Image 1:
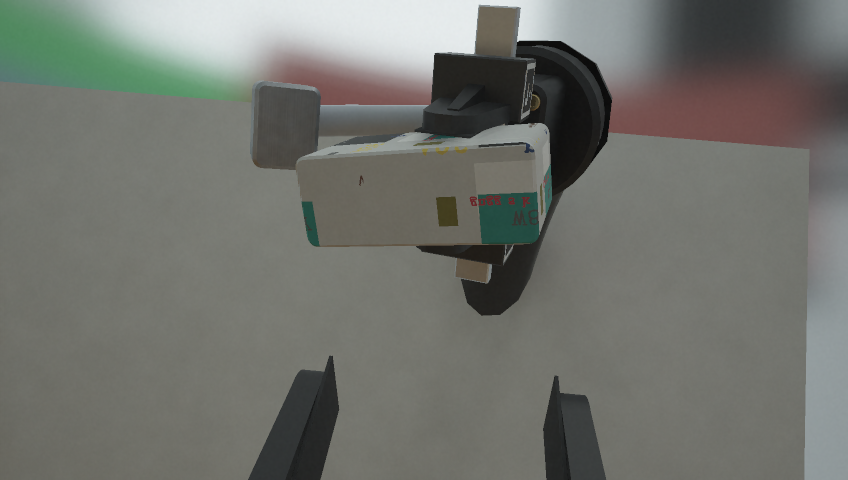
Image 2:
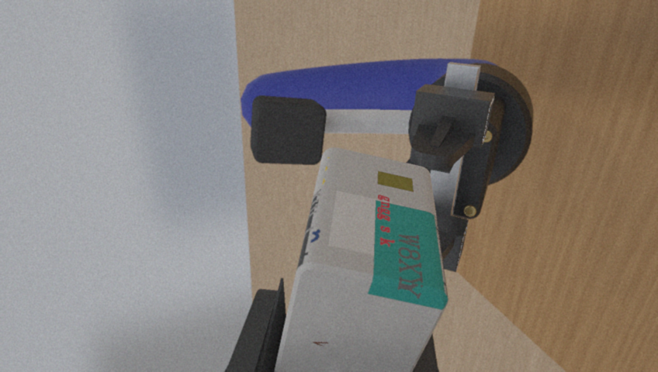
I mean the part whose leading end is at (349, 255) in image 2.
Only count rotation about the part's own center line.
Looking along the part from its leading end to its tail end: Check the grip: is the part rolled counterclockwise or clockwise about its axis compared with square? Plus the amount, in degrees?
counterclockwise, 10°

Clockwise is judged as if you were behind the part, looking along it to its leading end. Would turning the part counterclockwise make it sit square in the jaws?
yes

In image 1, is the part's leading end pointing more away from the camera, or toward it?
toward
